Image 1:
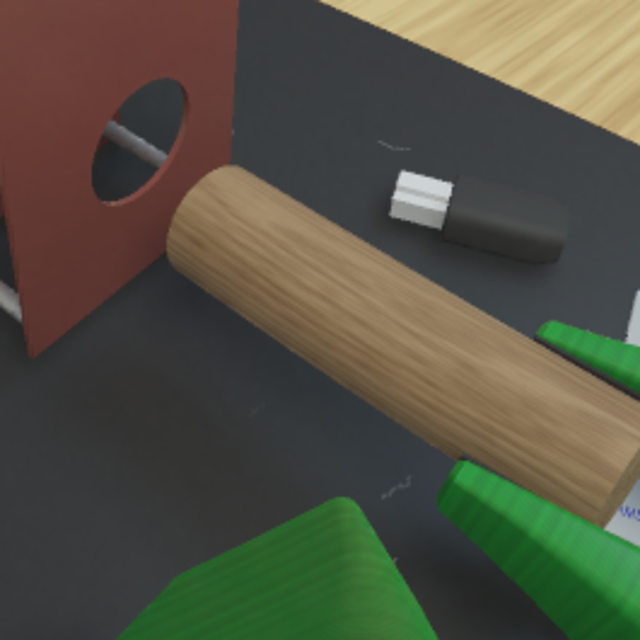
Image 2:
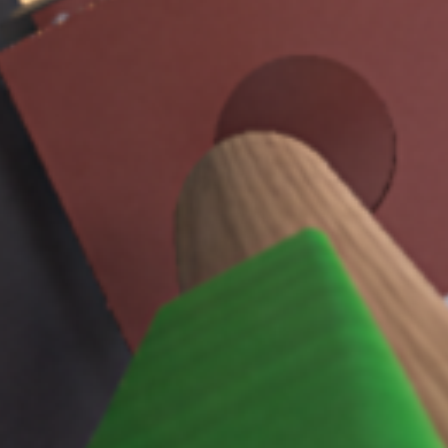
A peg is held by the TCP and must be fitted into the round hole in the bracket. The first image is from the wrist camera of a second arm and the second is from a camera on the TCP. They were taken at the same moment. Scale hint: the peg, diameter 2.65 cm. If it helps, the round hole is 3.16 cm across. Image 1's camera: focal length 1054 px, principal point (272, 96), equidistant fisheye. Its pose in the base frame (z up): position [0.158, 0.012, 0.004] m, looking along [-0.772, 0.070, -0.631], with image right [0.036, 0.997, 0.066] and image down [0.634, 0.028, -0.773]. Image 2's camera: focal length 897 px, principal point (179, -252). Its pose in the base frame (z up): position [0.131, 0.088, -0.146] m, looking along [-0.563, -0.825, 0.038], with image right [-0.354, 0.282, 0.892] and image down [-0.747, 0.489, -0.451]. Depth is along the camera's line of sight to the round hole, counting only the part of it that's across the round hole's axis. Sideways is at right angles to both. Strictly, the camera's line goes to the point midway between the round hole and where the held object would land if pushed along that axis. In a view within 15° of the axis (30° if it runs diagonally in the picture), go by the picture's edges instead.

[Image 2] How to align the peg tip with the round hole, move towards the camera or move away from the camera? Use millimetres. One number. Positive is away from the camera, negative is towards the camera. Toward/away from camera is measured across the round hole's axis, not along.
-2.1
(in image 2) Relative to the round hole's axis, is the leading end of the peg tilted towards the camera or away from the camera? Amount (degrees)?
Away, 6°
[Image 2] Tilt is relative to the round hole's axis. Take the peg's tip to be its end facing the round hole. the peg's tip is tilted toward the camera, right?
no
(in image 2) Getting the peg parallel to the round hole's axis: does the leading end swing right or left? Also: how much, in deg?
Right, 4°
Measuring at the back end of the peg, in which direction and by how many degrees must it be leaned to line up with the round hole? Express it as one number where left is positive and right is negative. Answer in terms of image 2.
+4°
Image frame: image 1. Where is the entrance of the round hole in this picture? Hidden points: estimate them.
(142, 142)
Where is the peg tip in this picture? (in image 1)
(211, 220)
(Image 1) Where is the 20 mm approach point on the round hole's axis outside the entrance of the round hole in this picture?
(210, 185)
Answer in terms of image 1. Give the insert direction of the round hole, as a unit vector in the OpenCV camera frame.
[-0.78, -0.43, 0.45]
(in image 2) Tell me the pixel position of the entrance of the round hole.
(304, 148)
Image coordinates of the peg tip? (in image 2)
(261, 226)
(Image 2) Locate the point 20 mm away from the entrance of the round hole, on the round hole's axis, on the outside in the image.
(321, 192)
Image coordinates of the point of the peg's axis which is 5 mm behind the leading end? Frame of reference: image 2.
(265, 236)
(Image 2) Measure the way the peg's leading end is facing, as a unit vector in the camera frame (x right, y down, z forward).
[-0.03, 0.23, 0.97]
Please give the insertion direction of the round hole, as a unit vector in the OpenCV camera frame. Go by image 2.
[0.01, 0.11, 0.99]
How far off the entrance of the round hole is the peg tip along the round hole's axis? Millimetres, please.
20.5 mm
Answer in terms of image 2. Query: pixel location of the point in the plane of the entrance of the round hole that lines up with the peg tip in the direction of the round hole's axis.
(252, 176)
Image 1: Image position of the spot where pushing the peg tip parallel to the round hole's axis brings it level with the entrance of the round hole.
(143, 176)
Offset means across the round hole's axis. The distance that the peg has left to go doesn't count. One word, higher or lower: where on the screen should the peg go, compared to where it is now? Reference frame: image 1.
higher
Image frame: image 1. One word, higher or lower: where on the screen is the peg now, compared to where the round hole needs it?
lower
